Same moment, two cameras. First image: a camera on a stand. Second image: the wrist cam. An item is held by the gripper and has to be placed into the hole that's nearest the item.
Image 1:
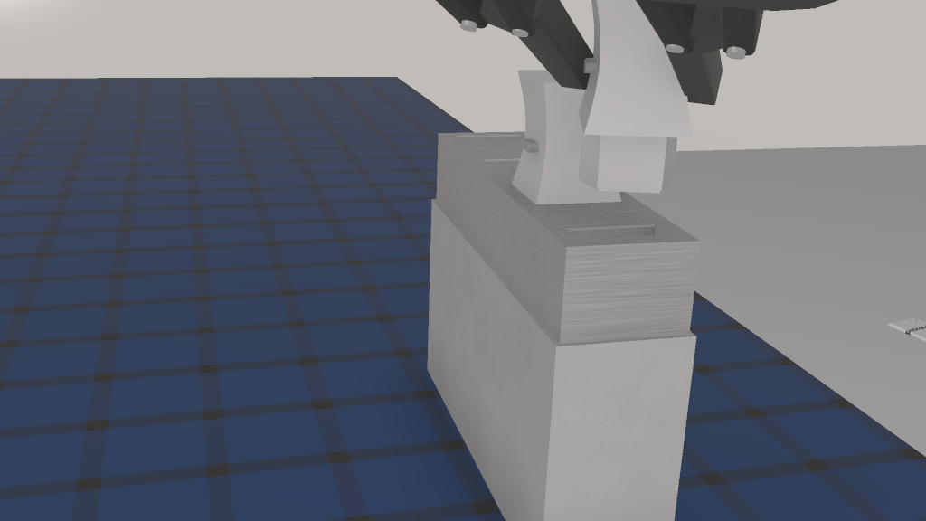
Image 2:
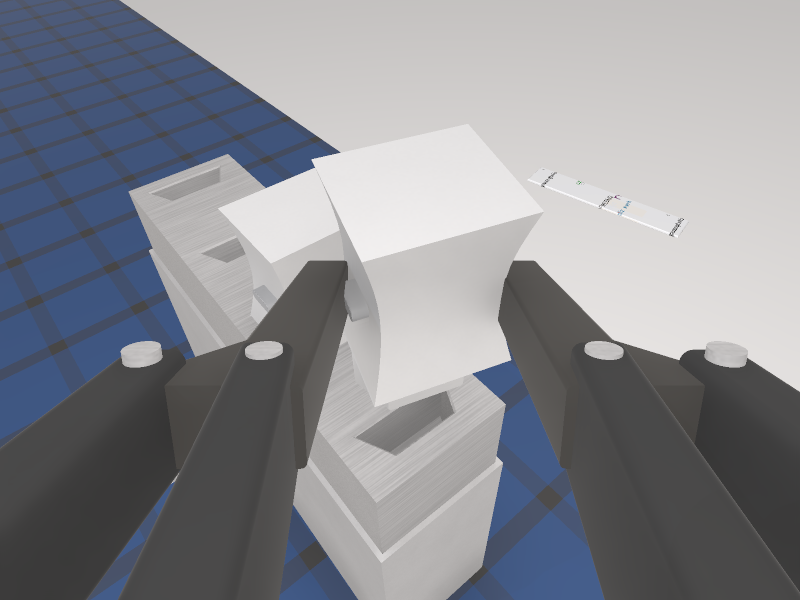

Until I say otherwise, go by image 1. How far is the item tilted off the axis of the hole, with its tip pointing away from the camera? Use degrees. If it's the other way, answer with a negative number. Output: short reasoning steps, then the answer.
If it were straight, the item would be seen about 76° from end-on
It's seen about 73° from end-on
Its rear end leans 76 - 73 = 3° towards the camera, so its tip points away from the camera
Answer: 3
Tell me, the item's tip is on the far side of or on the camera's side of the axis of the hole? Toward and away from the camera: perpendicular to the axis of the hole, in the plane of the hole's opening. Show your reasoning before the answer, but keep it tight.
Image 1: tip at (627, 187), hole at (617, 231)
Image 2: tip at (418, 382), hole at (412, 418)
Let g be the gap along the axis, d the offset away from image 1's camera, and s the offset to the right in image 1
s ≈ 1.8 mm
In image 1 it looks 14.5 mm out along the axis: 0.96 g + 0.28 d = 14.5
In image 2 it looks 9.2 mm out along the axis: 0.54 g + 0.82 d + 0.2 s = 9.2
Solving: g = 14.8 mm, d = 1.0 mm
Answer: far side
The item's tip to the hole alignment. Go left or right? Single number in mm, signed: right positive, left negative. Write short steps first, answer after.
Tip at (627, 187), hole at (617, 231)
Gap along the axis ≈ 14.8 mm
Pushed straight in, it lands at (623, 231)
Its miss has a component of 5.6 px right
Scale that way ≈ 3.11 px/mm
Offset = 5.6 / 3.11 = 1.8 mm
Answer: -1.8
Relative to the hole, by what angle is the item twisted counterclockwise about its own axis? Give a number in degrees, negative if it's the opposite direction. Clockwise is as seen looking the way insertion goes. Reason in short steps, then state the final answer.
Across its tip, its midline runs from (584, 185) to (670, 188)
Matched to the hole, that would run from (586, 189) to (666, 184)
So it's rolled about 17° clockwise
Answer: -17
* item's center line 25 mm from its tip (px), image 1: (634, 110)
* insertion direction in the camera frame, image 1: [-0.04, 0.95, 0.32]
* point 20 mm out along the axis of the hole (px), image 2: (412, 374)
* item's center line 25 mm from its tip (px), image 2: (419, 320)
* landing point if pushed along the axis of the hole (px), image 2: (418, 414)
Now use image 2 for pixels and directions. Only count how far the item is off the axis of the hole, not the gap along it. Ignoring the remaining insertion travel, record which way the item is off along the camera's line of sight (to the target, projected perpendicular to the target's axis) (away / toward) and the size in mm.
Away, 1.4 mm
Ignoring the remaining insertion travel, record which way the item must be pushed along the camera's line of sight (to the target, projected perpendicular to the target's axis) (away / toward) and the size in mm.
Toward, 1.4 mm
